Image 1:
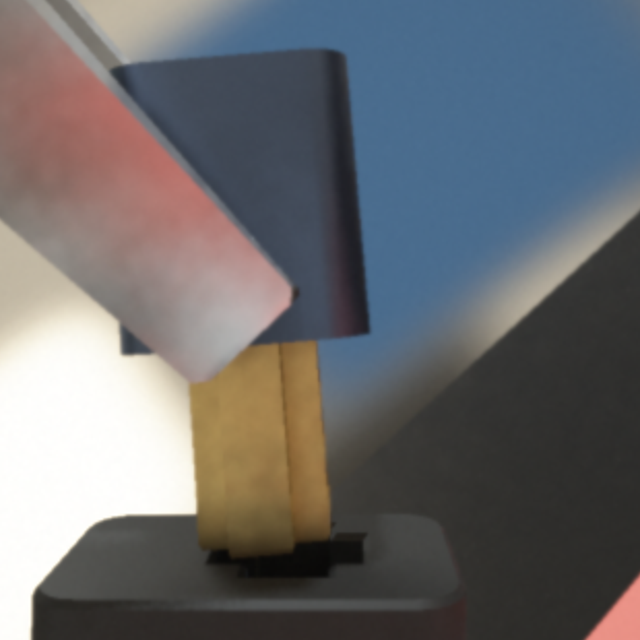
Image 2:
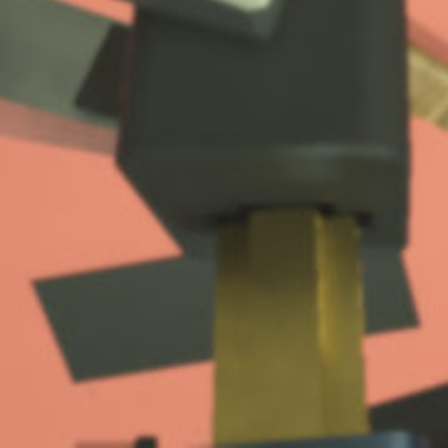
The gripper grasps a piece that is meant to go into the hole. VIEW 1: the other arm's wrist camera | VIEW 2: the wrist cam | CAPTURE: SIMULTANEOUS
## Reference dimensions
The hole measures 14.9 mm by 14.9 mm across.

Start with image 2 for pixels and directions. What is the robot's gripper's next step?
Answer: Swing the piece's tail end 3 degrees left and 5 degrees away from the camera, pivoting on its leading end. Move the piece 2 mm away from the camera. Then push it straight in.
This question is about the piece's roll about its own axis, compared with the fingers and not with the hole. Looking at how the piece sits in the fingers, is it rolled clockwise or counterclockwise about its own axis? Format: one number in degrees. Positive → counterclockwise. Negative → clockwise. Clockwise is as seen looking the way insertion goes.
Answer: 0
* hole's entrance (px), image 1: (291, 547)
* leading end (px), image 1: (267, 537)
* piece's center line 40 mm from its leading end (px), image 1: (240, 152)
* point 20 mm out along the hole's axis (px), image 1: (291, 349)
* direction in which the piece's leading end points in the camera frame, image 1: [0.08, 0.99, -0.13]
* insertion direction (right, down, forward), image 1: [0.00, 1.00, -0.07]
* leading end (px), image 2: (289, 230)
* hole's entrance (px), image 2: (292, 225)
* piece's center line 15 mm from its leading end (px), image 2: (291, 400)
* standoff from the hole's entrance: 1 mm
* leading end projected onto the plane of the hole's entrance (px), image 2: (290, 219)
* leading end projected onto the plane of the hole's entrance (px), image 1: (267, 547)
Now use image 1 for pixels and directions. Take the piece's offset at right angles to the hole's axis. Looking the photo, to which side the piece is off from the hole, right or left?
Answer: Left
